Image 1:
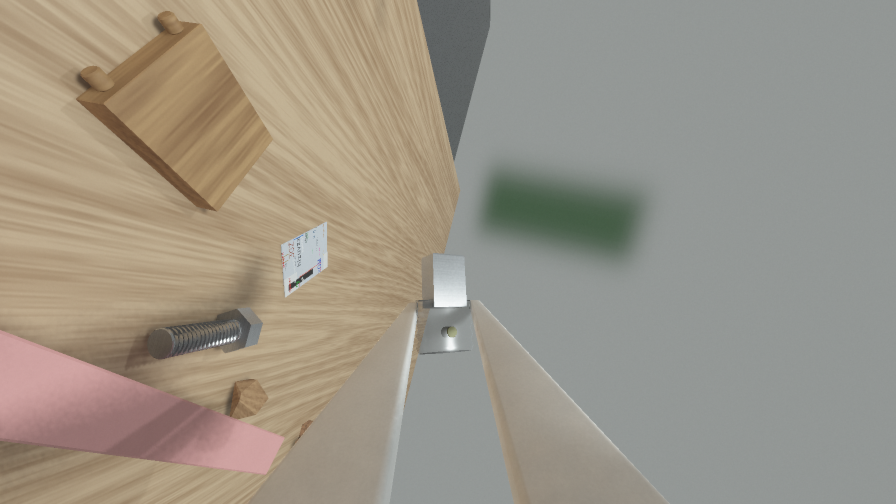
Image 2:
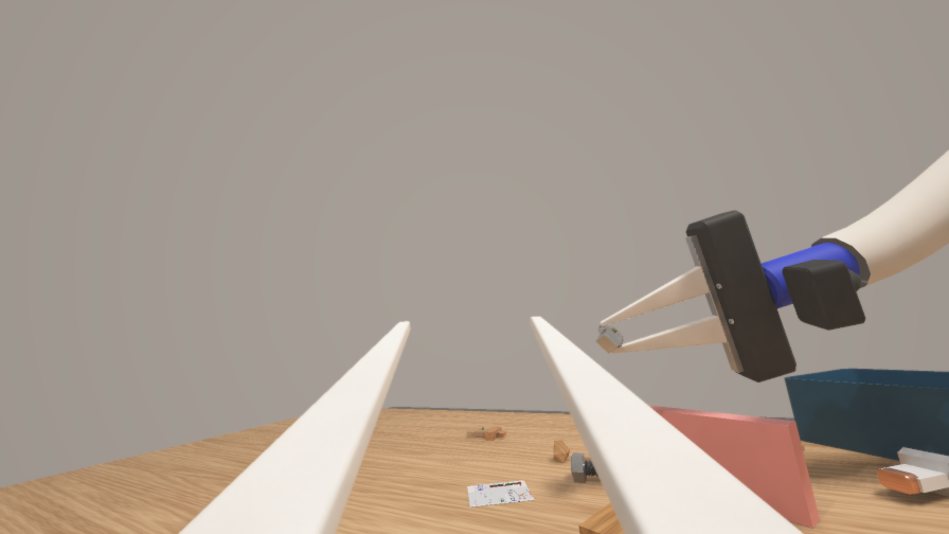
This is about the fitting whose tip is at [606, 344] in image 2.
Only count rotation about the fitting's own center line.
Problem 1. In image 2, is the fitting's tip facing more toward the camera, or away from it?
toward
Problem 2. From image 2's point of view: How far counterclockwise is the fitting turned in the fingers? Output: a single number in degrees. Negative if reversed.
+29
